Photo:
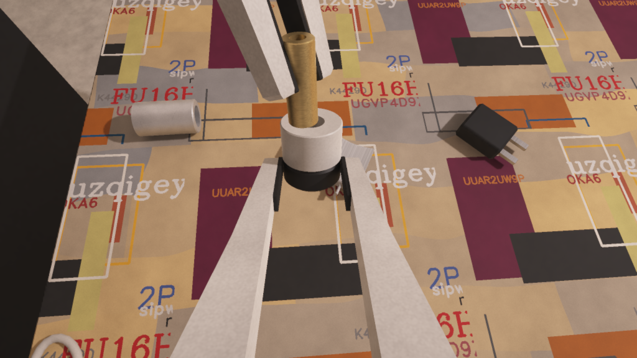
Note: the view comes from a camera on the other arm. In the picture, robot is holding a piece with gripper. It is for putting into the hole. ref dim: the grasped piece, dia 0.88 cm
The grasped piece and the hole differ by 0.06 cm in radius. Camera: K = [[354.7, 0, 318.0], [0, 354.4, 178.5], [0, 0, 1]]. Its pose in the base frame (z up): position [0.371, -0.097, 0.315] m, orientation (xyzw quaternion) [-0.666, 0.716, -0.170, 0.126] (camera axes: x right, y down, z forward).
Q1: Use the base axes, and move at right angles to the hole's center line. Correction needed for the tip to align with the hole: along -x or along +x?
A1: +x

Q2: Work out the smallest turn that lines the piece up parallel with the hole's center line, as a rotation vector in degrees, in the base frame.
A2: [2, 4, -1]
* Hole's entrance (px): (311, 121)
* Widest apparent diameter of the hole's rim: 27 px
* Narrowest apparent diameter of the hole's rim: 13 px

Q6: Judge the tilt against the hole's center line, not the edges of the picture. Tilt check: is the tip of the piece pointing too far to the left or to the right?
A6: right
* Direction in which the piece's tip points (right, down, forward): [0.03, 0.75, 0.66]
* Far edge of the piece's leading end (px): (303, 112)

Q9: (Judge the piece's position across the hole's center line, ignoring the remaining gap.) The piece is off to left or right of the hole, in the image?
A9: Left

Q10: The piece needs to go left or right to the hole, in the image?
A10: Right

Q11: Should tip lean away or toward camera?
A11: toward

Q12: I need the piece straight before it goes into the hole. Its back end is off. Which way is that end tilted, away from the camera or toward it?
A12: Toward the camera.

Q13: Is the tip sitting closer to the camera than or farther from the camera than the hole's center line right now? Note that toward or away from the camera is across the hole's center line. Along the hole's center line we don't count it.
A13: Closer

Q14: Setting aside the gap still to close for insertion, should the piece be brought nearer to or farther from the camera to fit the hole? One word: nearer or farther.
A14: farther
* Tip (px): (303, 120)
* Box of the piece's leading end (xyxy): [288, 112, 318, 128]

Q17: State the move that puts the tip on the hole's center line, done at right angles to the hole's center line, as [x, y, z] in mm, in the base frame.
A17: [20.5, -4.1, -11.3]
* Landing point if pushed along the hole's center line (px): (304, 156)
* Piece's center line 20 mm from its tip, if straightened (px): (301, 51)
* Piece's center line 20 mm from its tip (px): (298, 53)

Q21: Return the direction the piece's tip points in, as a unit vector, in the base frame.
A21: [-0.42, -0.04, -0.91]
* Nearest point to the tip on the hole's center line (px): (310, 88)
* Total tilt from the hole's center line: 4°
